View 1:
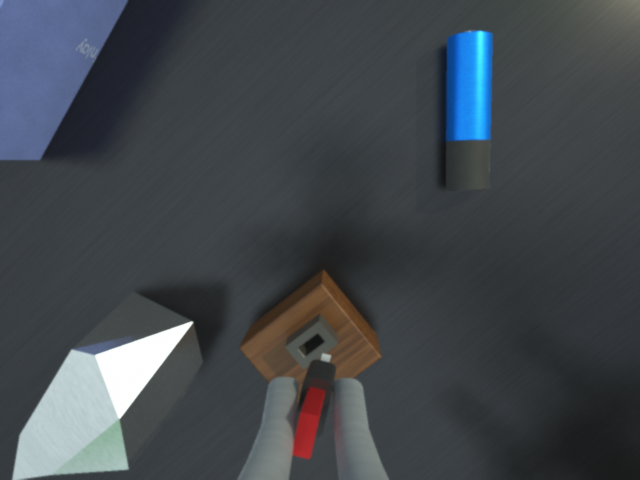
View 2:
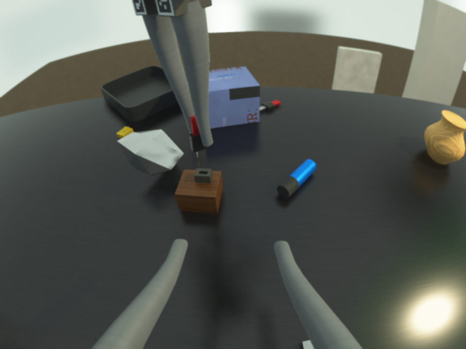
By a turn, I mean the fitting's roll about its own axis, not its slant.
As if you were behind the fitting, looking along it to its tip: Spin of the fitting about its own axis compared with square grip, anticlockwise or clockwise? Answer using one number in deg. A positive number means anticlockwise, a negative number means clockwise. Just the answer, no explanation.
-11
